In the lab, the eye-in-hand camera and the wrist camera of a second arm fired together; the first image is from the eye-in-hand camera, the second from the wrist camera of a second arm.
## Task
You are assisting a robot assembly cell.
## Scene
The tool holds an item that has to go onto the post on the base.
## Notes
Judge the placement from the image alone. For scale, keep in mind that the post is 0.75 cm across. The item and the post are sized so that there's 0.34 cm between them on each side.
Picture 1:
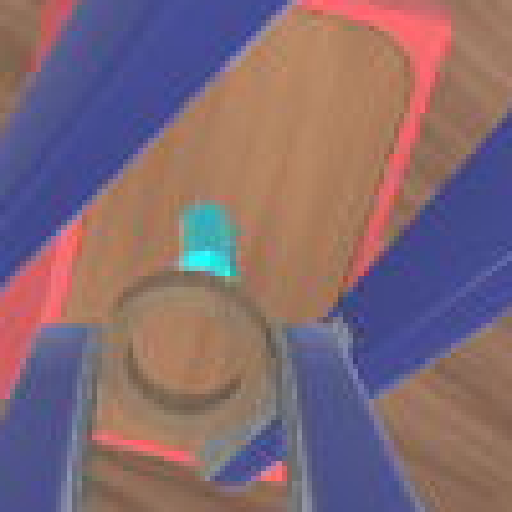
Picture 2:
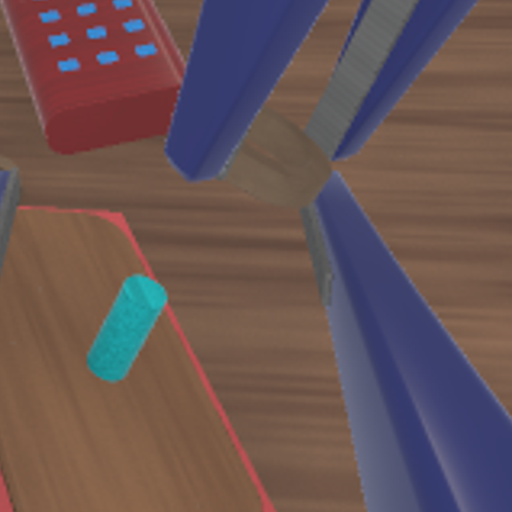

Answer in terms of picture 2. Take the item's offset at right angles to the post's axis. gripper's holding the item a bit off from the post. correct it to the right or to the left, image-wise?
to the left

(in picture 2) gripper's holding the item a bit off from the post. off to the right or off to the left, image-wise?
to the right

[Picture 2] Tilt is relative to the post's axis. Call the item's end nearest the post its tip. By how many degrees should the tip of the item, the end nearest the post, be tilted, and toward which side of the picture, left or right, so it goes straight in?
3° to the right

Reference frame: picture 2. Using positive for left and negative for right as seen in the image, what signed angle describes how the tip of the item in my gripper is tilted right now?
3°

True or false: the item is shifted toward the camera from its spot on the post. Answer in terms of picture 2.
True

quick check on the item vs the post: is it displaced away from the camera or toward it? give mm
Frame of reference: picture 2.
toward the camera, 1.2 mm

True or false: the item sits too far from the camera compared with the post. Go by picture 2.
False

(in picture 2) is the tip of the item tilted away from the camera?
no

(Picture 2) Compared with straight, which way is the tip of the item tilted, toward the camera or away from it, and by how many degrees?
Toward the camera, 5°

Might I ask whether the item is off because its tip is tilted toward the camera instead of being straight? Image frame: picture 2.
Yes
